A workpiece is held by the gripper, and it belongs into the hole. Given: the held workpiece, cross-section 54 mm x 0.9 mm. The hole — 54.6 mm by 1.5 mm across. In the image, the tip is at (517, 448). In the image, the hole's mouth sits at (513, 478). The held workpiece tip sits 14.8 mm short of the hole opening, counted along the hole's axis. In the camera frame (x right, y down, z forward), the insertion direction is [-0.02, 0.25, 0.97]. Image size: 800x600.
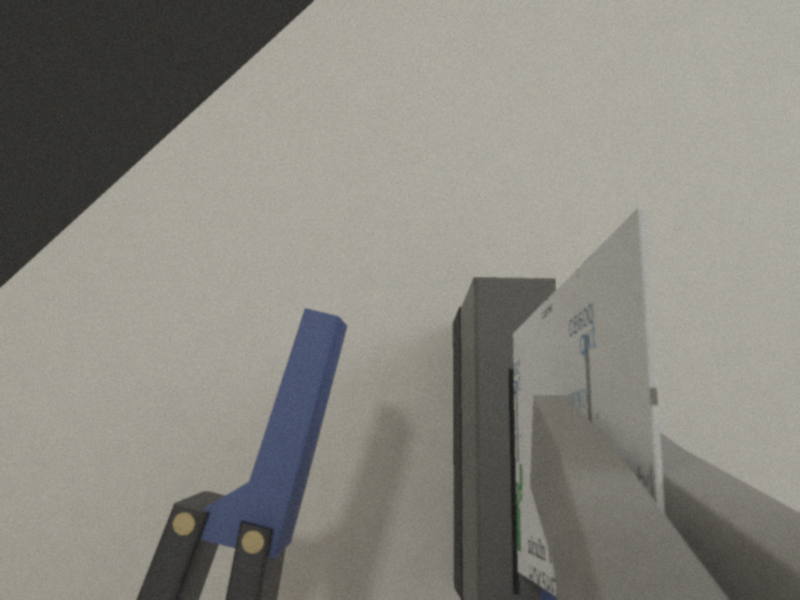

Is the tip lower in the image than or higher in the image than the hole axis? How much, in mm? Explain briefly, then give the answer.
Tip at (517, 448), hole at (513, 478)
Gap along the axis ≈ 14.8 mm
Pushed straight in, it lands at (507, 450)
Its miss has a component of 27.5 px toward the top of the picture
Scale that way ≈ 4.1 px/mm
Offset = 27.5 / 4.1 = 6.7 mm
Answer: higher, 6.7 mm
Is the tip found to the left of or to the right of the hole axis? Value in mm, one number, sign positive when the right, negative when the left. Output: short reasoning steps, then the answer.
Tip at (517, 448), hole at (513, 478)
Gap along the axis ≈ 14.8 mm
Pushed straight in, it lands at (507, 450)
Its miss has a component of 5.6 px to the left
Scale that way ≈ 3.98 px/mm
Offset = 5.6 / 3.98 = 1.4 mm
Answer: -1.4
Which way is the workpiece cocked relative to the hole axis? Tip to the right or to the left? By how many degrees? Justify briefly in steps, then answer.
Tip at (517, 448)
50 mm back along its center line: (574, 437)
If it were straight, that would be at (568, 434)
The difference has a component of 6.7 px to the right
At about 5.99 px/mm, that's 6.7 / 5.99 = 1.1 mm
Its rear end leans asin(1.1 / 50) = 1° that way, so its tip points to the left
Answer: left, 1°
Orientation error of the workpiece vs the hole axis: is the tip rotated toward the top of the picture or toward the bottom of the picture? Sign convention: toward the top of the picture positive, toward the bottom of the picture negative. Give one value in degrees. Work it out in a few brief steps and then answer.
Tip at (517, 448)
50 mm back along its center line: (574, 437)
If it were straight, that would be at (568, 434)
The difference has a component of 2.2 px toward the bottom of the picture
At about 6.12 px/mm, that's 2.2 / 6.12 = 0.4 mm
Its rear end leans asin(0.4 / 50) = 0° that way
Answer: 0
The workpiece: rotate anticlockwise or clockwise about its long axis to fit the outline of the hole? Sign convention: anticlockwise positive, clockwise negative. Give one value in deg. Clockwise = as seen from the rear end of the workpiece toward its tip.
0
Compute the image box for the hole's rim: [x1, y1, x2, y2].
[508, 372, 519, 591]
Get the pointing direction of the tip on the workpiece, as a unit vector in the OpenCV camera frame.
[-0.04, 0.24, 0.97]
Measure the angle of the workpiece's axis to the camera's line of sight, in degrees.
11°
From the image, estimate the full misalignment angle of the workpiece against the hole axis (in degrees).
1°
